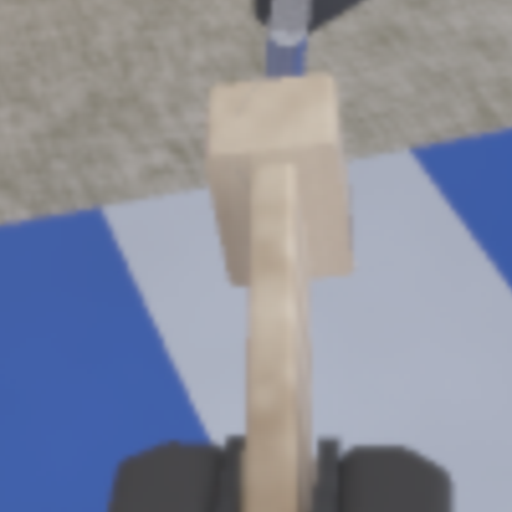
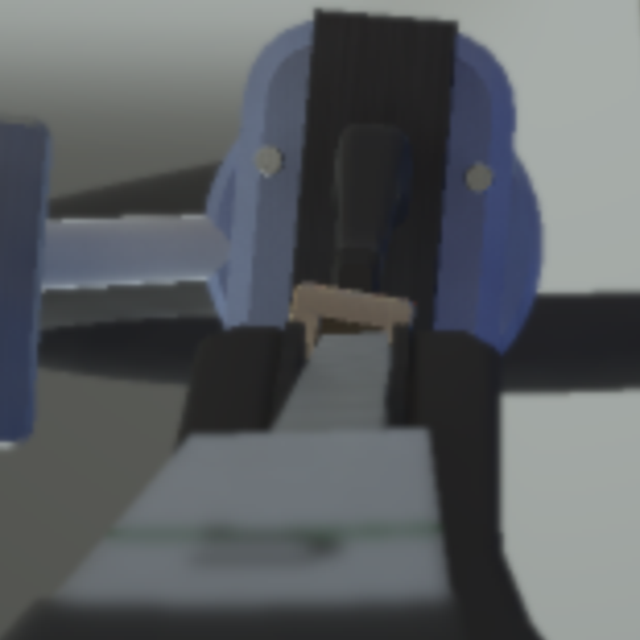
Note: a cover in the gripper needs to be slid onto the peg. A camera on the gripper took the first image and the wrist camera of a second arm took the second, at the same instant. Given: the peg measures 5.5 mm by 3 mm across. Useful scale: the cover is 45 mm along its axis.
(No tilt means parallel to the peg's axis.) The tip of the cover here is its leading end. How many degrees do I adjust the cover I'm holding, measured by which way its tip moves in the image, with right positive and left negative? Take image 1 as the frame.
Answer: 3°
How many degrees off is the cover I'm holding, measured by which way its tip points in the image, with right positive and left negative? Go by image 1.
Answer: -3°
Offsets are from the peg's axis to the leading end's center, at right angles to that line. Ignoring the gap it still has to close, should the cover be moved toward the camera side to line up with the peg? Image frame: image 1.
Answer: No
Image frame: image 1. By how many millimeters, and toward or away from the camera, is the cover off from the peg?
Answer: 1 mm toward the camera.
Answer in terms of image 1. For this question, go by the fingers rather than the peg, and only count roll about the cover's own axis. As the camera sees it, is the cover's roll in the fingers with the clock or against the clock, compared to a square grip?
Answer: against the clock
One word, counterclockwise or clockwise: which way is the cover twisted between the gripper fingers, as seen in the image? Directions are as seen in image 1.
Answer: counterclockwise
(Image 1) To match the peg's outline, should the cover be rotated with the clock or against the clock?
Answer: with
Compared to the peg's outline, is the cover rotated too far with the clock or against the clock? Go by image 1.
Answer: against
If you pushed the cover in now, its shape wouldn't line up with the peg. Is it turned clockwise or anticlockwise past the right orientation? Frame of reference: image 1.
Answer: It's turned anticlockwise past it.
